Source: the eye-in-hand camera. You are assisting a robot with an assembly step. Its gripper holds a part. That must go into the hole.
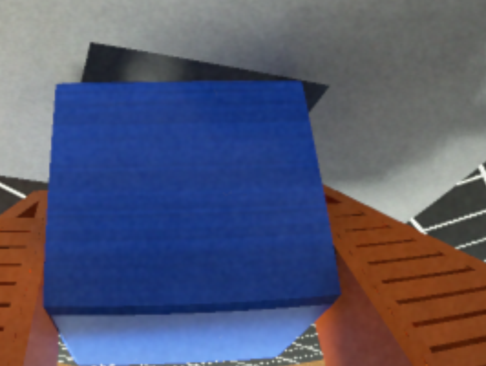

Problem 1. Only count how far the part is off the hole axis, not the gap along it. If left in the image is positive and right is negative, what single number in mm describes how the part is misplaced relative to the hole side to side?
+2 mm

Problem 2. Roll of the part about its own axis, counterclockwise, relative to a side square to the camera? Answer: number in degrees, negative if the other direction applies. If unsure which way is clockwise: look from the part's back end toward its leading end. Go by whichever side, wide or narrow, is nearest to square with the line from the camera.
-5

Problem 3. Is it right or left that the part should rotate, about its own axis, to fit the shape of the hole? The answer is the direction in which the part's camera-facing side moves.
right

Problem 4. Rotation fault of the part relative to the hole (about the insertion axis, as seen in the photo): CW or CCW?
CCW

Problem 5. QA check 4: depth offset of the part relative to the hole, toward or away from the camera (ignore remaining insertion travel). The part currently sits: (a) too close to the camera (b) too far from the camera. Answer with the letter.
b

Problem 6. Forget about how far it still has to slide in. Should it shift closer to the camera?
Yes

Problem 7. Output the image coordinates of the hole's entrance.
(182, 131)

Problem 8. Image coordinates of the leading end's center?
(174, 142)

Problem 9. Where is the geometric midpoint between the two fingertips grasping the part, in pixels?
(176, 201)

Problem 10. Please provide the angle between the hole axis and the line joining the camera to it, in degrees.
57

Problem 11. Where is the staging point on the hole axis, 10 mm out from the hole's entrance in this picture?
(182, 179)

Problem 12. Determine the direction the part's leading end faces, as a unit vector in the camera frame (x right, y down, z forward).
[-0.05, -0.83, 0.55]

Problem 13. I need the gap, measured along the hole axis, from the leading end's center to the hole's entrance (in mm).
1
